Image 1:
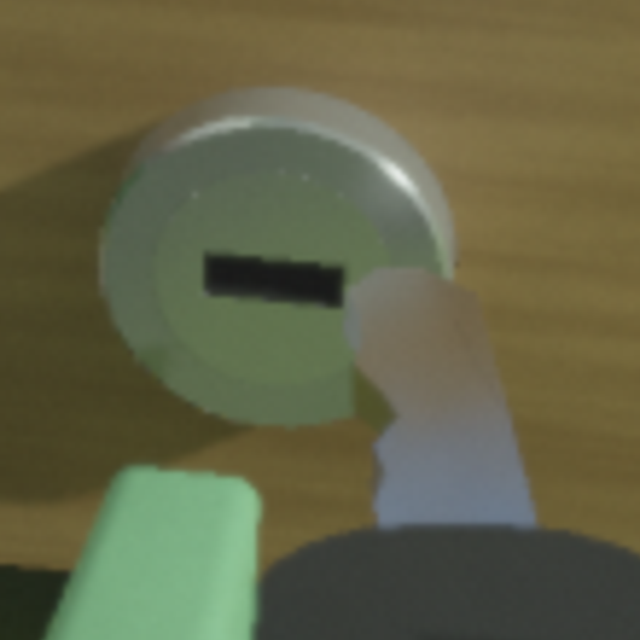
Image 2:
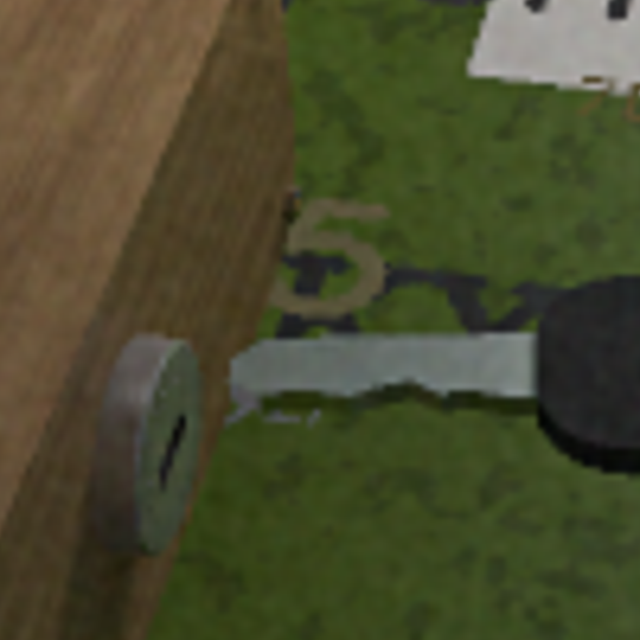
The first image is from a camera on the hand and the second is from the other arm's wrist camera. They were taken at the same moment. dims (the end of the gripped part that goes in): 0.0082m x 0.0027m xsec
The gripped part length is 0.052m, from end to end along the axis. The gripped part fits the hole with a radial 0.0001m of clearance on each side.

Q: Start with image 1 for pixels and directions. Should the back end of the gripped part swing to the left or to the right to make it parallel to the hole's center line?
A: Left
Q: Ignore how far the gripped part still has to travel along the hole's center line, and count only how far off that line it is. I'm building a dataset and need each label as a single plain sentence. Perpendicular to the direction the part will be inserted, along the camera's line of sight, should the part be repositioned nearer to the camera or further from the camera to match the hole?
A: It should be repositioned further from the camera.
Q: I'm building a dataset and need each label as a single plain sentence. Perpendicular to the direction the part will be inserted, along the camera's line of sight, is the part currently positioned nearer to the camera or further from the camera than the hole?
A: It is positioned nearer to the camera.
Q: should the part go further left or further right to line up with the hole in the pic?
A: further left
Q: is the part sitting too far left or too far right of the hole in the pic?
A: too far right
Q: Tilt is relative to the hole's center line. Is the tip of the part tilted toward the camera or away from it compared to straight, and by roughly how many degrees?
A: Away from the camera, 3°
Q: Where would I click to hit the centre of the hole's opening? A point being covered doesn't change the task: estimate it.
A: (273, 280)
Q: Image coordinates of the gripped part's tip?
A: (398, 288)
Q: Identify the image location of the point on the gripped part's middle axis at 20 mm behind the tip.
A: (437, 465)
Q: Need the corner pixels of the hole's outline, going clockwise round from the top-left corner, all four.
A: (204, 250), (346, 265), (343, 309), (202, 294)
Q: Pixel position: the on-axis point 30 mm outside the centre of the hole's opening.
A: (208, 555)
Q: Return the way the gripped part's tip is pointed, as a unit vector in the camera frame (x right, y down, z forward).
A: [-0.15, -0.51, 0.85]
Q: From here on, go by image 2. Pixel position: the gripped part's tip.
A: (231, 379)
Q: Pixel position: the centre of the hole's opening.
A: (171, 449)
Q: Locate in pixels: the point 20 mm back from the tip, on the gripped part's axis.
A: (439, 375)
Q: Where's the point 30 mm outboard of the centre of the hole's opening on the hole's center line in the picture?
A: (482, 492)
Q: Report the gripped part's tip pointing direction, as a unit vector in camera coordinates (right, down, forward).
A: [-1.00, 0.02, 0.08]
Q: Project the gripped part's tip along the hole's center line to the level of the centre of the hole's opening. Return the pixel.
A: (190, 374)
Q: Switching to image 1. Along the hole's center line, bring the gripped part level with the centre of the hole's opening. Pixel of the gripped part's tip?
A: (404, 255)
